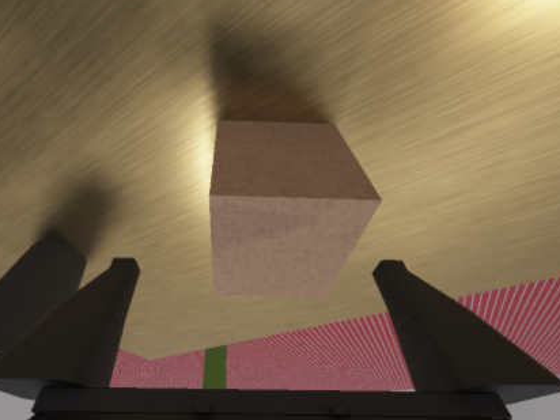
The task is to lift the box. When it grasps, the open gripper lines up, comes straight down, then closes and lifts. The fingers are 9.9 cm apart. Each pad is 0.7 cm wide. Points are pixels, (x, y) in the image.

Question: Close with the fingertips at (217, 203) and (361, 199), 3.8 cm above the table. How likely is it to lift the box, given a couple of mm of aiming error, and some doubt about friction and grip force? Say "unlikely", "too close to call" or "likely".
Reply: too close to call
